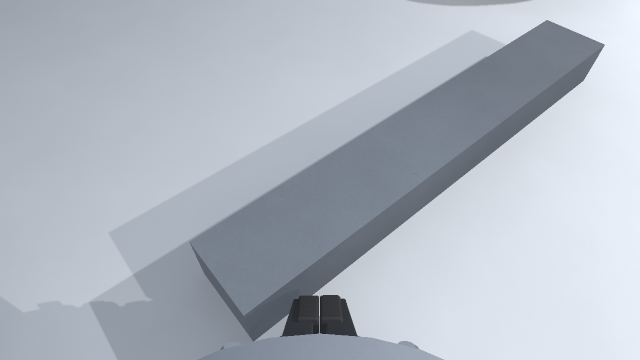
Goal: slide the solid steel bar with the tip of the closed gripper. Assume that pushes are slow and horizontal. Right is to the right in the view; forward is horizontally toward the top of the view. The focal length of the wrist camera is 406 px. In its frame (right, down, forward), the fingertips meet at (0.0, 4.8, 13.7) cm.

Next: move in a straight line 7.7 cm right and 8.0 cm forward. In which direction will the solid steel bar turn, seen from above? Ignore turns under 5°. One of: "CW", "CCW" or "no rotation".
no rotation
